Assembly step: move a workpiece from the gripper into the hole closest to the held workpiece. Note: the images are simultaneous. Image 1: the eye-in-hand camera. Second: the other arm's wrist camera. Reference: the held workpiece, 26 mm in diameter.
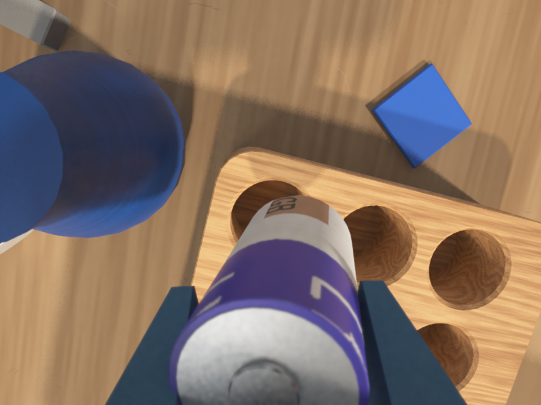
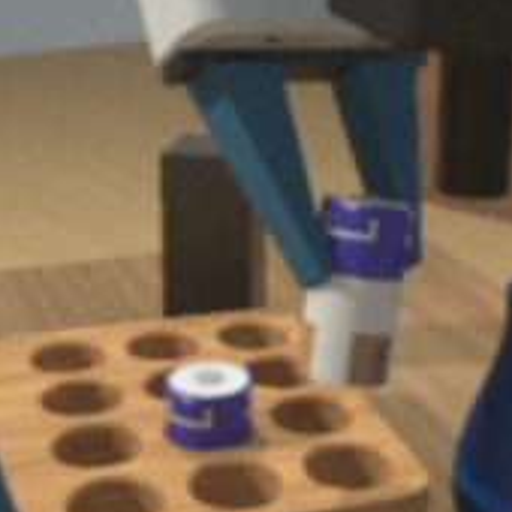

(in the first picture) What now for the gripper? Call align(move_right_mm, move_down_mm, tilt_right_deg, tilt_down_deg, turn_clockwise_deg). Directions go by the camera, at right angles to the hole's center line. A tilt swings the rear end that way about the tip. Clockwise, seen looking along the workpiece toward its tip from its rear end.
align(-4.0, 0.3, 12, -6, 0)
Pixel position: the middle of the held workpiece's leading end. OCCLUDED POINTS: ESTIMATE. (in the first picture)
(297, 246)
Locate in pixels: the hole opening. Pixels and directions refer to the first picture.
(272, 222)
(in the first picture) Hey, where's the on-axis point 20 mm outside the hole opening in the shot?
(278, 238)
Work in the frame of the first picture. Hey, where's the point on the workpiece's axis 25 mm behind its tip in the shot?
(286, 295)
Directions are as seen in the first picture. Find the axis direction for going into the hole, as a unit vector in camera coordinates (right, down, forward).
[-0.07, -0.16, 0.98]
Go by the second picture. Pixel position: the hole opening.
(350, 464)
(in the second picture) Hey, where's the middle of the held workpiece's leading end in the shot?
(342, 376)
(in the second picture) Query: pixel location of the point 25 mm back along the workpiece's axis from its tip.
(355, 289)
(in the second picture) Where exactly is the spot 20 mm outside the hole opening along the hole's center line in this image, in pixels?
(352, 401)
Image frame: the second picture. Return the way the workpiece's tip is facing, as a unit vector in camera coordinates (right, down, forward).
[-0.14, 0.99, 0.07]
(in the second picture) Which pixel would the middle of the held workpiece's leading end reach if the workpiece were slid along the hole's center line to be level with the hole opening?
(340, 468)
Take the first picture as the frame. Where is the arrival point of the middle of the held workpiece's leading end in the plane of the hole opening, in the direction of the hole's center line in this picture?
(285, 221)
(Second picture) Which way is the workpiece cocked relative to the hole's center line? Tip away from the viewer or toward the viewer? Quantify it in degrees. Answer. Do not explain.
12.2° toward
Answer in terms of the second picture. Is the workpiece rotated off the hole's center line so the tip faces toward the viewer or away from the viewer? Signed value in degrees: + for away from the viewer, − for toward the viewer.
-12.2
